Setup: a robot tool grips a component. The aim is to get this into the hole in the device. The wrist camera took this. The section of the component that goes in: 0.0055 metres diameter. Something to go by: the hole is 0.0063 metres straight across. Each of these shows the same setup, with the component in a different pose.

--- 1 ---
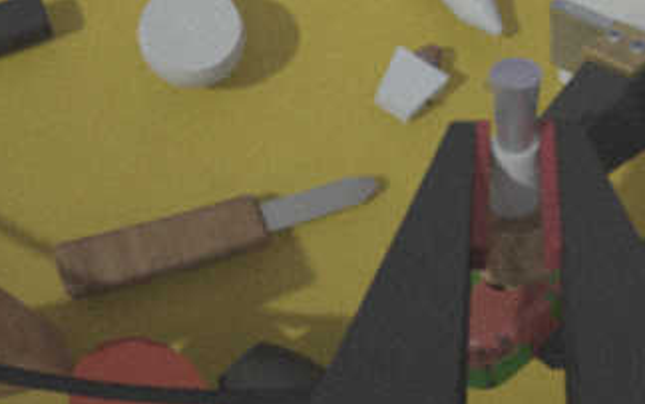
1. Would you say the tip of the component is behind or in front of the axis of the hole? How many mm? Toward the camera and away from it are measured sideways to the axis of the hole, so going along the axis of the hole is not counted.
in front, 1 mm
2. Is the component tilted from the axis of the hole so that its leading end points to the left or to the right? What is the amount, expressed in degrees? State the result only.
left, 3 degrees
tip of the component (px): [513, 279]

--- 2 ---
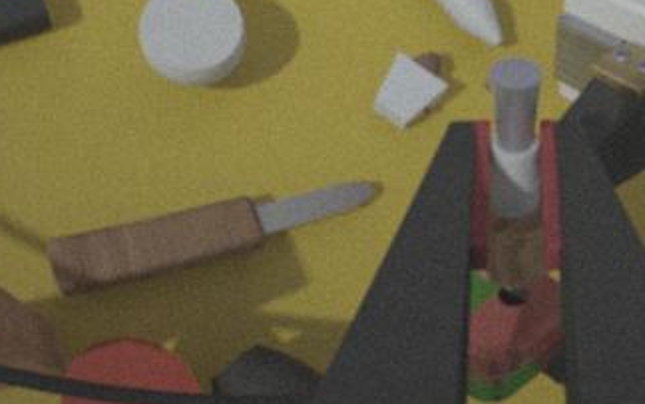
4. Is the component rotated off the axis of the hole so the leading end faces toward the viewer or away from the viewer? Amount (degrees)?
0 degrees
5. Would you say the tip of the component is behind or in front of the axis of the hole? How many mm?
0 mm
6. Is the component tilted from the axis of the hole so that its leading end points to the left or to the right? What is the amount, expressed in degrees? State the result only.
0 degrees
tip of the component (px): [513, 279]

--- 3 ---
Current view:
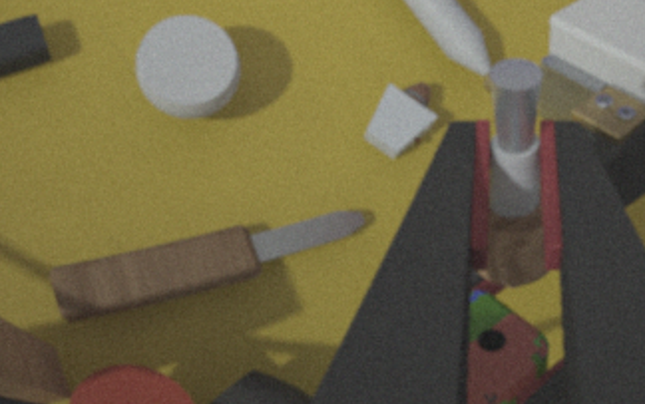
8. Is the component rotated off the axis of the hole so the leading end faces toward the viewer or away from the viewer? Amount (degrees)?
0 degrees
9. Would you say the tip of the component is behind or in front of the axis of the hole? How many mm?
behind, 2 mm
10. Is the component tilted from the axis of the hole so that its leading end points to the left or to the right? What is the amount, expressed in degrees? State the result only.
0 degrees
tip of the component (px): [513, 278]

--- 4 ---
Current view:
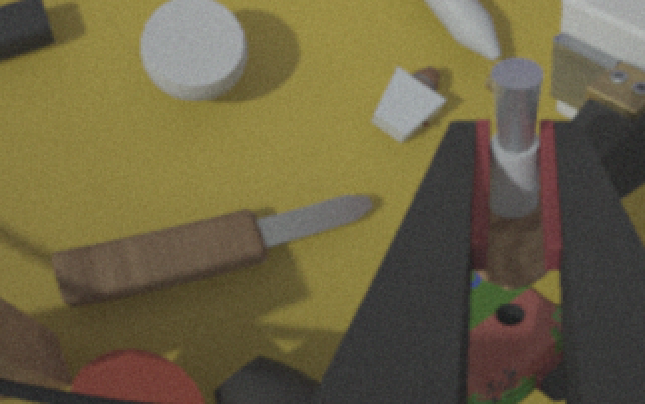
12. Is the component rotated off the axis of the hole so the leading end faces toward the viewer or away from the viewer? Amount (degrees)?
0 degrees
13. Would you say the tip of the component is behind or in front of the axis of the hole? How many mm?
0 mm
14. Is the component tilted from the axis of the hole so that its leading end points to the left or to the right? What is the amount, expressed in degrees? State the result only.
left, 1 degree
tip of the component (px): [511, 279]

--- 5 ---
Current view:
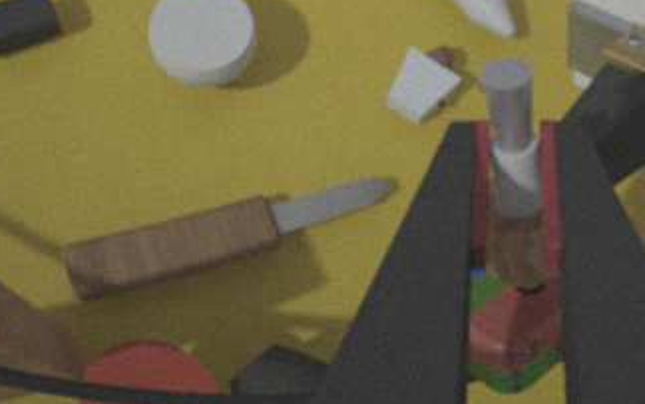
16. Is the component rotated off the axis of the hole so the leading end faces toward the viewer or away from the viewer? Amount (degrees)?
0 degrees
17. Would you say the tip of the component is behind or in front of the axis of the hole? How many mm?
0 mm
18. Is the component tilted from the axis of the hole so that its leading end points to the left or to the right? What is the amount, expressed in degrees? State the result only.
right, 3 degrees
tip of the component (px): [528, 279]

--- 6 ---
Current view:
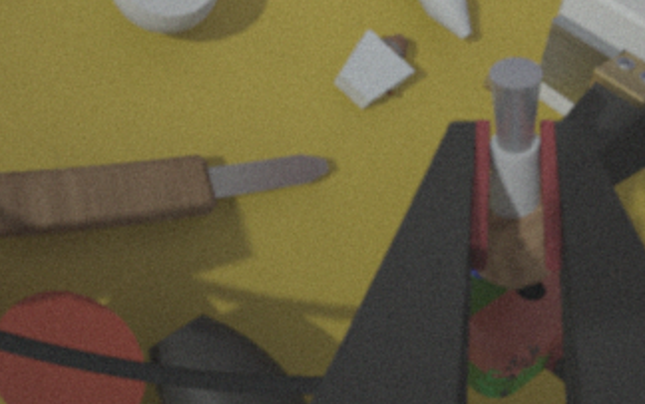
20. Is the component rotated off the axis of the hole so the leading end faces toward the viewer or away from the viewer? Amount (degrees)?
away, 4 degrees
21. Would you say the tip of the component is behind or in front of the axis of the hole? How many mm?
0 mm
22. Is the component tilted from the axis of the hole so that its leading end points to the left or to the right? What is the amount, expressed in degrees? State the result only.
right, 11 degrees
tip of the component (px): [513, 279]

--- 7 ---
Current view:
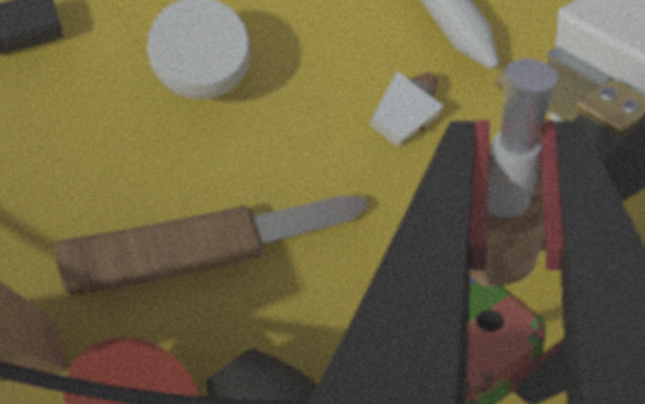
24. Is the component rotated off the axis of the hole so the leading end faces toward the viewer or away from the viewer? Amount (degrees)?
away, 1 degree
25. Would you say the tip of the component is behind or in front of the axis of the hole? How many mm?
in front, 3 mm
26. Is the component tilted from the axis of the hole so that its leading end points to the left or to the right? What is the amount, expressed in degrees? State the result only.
left, 6 degrees
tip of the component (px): [489, 276]

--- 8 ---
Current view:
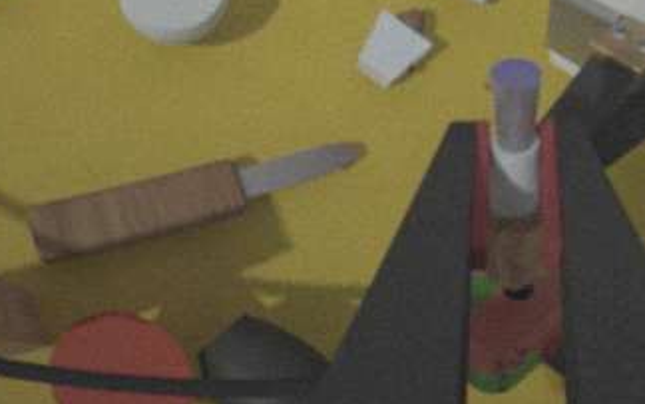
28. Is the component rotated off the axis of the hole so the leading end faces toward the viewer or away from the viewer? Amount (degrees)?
toward, 5 degrees
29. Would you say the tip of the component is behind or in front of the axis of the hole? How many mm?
0 mm
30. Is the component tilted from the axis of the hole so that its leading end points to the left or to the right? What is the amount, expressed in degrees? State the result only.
right, 4 degrees
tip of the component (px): [513, 279]
